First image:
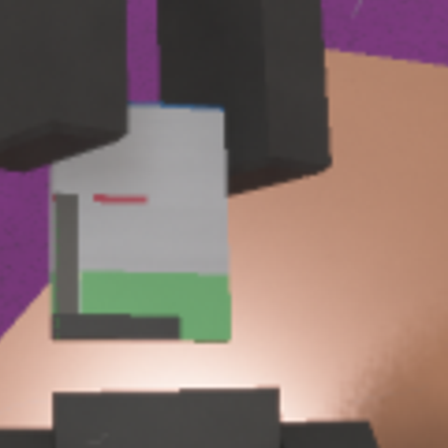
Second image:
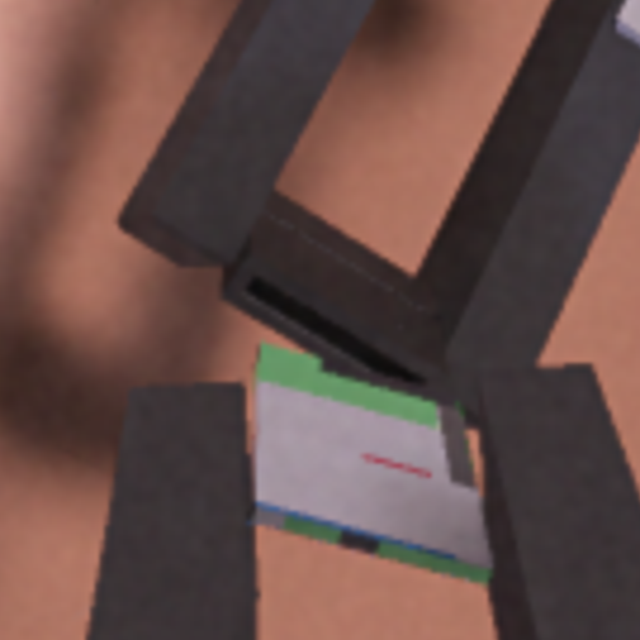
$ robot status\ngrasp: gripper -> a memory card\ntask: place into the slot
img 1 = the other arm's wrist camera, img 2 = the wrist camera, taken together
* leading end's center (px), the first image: [143, 341]
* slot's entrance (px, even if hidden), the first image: [165, 390]
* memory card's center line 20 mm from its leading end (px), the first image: [140, 189]
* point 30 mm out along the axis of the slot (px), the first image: [157, 162]
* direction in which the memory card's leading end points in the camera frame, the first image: [0.01, 0.96, -0.29]
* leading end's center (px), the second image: [357, 376]
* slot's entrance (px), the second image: [335, 338]
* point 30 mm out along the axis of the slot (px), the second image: [347, 484]
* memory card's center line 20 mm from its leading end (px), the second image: [366, 475]
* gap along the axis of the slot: 6.3 mm
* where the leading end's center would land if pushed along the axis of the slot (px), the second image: [354, 349]
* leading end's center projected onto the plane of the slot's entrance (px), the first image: [144, 391]

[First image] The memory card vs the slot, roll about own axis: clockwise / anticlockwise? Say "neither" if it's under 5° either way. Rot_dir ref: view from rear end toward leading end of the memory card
anticlockwise

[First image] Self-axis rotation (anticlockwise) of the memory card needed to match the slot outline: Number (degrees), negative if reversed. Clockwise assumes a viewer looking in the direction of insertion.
-17.1

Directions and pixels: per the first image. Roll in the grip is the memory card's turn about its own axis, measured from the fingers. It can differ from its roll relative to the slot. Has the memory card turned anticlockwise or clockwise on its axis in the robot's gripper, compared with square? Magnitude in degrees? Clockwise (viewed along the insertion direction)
19.8° clockwise

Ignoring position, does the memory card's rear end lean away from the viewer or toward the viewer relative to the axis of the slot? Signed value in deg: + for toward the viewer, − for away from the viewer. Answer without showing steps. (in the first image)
0.0

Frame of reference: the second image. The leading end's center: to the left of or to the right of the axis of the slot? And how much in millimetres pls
2.1 mm right

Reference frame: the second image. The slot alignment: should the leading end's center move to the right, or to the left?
left

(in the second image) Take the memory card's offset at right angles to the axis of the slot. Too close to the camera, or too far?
Too far.
